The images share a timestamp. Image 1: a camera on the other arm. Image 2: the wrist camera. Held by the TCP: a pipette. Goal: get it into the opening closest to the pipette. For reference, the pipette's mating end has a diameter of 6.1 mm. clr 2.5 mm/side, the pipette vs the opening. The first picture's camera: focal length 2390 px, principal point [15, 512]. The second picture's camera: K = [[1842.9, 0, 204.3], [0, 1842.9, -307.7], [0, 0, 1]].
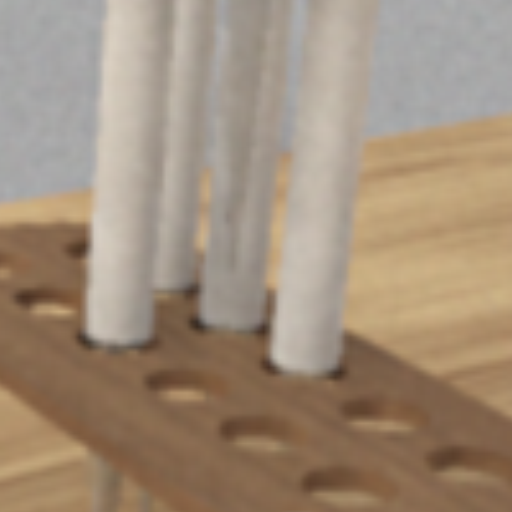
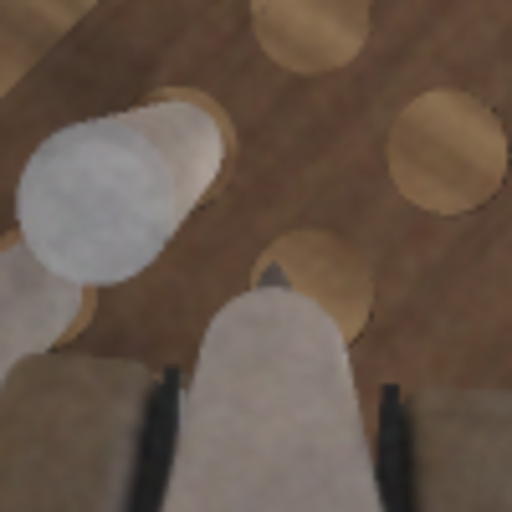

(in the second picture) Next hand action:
Shift the pipette 3.2 mm right and 3.5 mm down in the image. Then guide it straight in.
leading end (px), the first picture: [230, 270]
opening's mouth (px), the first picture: [187, 384]
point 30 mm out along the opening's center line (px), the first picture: [208, 149]
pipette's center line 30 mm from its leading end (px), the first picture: [248, 27]
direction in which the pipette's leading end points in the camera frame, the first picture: [-0.03, 0.91, 0.40]
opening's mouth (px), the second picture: [312, 293]
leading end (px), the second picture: [274, 269]
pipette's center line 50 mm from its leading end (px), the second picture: [273, 385]
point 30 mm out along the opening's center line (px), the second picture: [316, 343]
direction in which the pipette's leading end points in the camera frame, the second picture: [0.04, 0.18, 0.98]
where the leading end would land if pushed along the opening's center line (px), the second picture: [275, 252]
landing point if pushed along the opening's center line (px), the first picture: [220, 380]
